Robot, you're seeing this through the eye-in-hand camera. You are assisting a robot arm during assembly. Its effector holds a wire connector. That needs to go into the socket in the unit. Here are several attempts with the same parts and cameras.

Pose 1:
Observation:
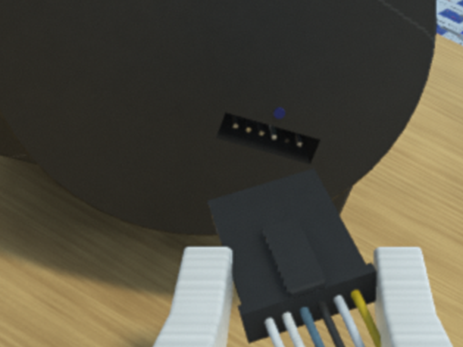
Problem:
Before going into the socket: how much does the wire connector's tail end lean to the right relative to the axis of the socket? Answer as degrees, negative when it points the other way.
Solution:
+8

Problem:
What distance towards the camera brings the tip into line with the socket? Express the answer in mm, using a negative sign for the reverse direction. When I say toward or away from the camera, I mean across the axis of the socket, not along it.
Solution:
0

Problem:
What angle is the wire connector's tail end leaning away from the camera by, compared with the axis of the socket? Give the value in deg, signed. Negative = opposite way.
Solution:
+5
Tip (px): (263, 195)

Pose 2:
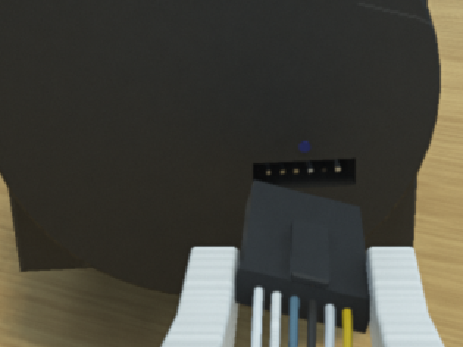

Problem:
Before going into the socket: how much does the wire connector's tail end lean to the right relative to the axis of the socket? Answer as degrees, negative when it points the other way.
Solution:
-7

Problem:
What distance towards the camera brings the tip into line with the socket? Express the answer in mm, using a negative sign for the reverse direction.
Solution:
-1

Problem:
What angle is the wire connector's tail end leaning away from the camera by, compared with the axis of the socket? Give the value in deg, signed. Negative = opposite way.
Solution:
-2
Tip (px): (303, 205)

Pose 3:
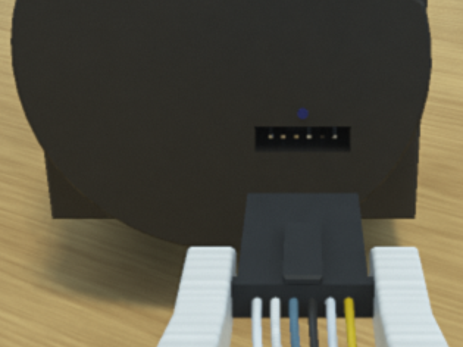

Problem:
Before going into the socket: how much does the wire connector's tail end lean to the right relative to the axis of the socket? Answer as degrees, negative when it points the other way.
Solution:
0

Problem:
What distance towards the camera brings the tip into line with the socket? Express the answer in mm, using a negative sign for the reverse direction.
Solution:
0

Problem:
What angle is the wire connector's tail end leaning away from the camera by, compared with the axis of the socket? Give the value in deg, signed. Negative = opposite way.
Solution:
0
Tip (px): (302, 205)

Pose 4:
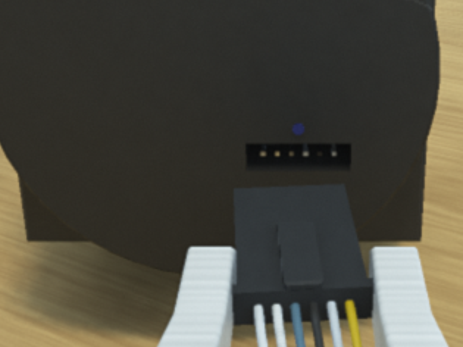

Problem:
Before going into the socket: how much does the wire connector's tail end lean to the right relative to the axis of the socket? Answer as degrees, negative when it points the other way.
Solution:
+5

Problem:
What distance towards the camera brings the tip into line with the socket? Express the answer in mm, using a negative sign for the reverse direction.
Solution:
+2

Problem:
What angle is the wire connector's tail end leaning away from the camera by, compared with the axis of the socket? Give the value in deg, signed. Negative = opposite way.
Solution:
+4
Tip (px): (288, 198)

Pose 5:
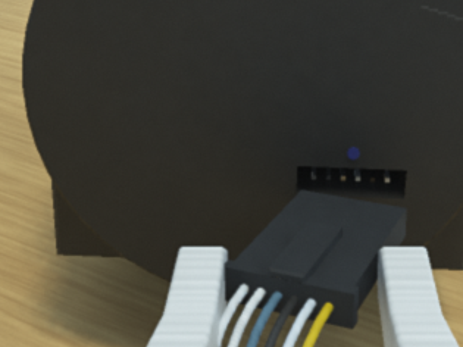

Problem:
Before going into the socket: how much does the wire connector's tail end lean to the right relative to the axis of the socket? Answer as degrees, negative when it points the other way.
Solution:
-22

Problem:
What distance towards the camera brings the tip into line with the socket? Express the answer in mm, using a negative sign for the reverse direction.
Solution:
+2

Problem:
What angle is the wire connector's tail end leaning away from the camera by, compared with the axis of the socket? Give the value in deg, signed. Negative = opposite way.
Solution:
-4
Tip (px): (353, 212)

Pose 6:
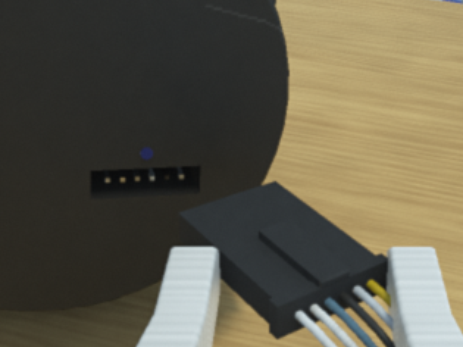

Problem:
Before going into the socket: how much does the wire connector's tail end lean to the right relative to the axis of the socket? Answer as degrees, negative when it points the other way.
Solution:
+18

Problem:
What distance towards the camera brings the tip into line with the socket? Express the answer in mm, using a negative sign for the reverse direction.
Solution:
+3

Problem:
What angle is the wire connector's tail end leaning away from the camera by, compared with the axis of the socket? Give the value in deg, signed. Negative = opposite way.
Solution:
+7
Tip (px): (227, 208)

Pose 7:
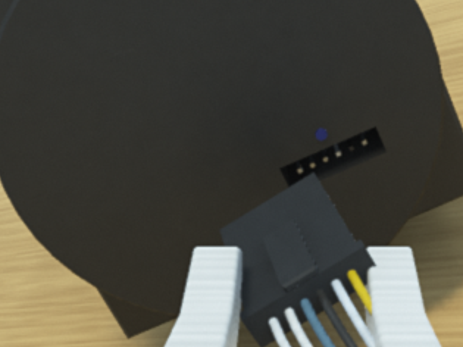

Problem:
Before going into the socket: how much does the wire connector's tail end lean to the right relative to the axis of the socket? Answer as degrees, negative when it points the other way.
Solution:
+7

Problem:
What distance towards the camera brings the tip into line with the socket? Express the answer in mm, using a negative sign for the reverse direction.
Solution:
+1

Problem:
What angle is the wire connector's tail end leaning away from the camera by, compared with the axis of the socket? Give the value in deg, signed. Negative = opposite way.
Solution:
0
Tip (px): (273, 211)

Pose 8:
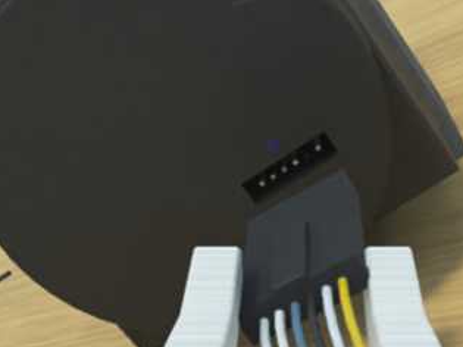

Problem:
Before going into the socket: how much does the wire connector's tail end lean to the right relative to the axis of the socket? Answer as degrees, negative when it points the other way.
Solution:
-2

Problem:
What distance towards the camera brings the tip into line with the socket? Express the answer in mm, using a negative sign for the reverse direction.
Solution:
-1

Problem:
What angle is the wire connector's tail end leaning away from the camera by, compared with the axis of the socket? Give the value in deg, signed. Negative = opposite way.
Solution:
+1
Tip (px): (303, 205)
